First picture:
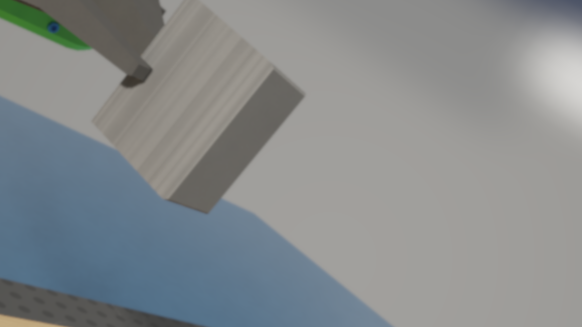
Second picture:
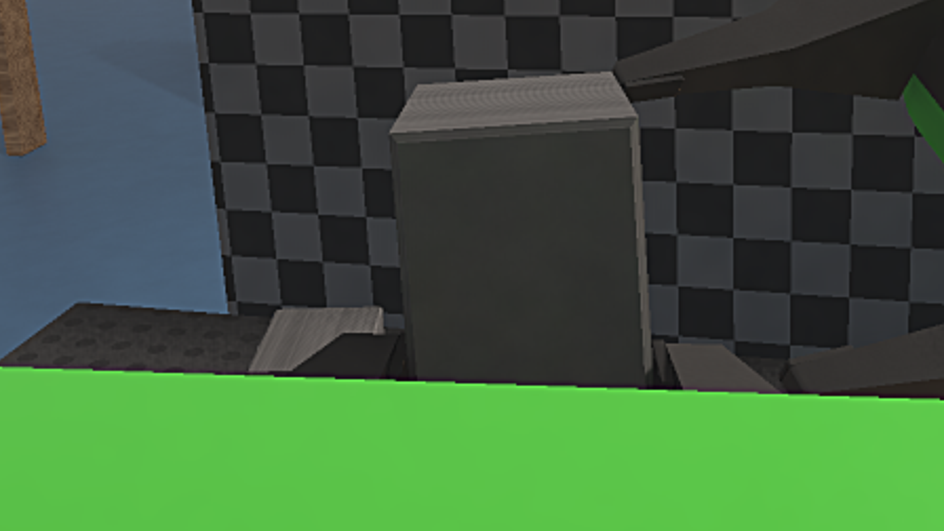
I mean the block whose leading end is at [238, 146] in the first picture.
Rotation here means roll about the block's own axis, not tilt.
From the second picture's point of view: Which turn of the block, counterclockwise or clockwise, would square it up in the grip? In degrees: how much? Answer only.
clockwise, 5.2°
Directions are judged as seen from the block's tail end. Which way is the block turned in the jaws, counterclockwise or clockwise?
counterclockwise
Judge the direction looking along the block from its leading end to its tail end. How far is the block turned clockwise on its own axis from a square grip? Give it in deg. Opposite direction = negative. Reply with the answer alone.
+5.2
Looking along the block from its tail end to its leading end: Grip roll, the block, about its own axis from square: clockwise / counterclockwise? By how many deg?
counterclockwise, 5.2°
